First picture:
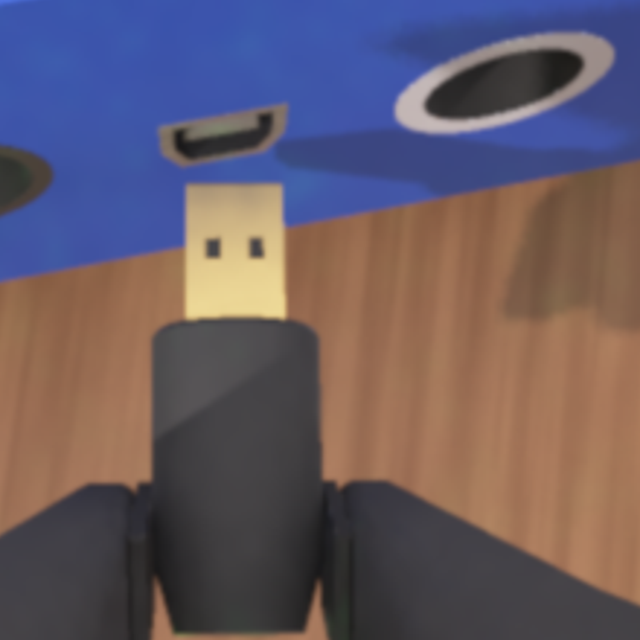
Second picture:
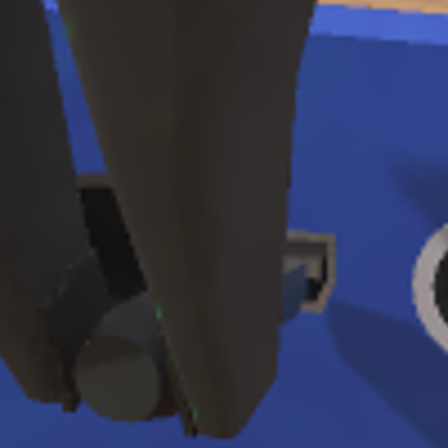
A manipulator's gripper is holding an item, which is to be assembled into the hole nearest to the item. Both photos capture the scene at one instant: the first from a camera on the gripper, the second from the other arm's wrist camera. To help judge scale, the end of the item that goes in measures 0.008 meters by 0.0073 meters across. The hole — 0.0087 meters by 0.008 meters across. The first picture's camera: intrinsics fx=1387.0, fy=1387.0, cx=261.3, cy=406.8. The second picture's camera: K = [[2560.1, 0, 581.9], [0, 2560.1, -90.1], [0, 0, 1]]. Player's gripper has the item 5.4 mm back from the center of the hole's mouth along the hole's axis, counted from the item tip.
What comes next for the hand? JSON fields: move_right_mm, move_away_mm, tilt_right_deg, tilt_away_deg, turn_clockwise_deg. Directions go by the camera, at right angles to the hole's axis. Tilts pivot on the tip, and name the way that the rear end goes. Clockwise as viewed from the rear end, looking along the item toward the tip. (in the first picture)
{"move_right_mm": 0.2, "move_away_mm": 0.0, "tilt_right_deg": 11, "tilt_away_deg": 1, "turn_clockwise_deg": 0}
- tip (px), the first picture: (233, 196)
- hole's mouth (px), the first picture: (223, 137)
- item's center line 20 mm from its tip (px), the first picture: (236, 427)
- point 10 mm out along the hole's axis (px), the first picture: (246, 247)
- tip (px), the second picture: (278, 283)
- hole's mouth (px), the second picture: (293, 270)
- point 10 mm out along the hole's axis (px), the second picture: (268, 295)
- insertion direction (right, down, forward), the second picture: [0.19, -0.17, 0.97]
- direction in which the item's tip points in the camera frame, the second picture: [0.36, -0.15, 0.92]
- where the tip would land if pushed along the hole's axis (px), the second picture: (291, 270)
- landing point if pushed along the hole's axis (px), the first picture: (221, 138)

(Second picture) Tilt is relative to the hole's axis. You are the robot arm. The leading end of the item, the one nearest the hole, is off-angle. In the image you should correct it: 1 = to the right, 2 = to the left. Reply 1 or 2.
2

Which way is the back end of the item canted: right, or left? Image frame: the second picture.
It's canted left.
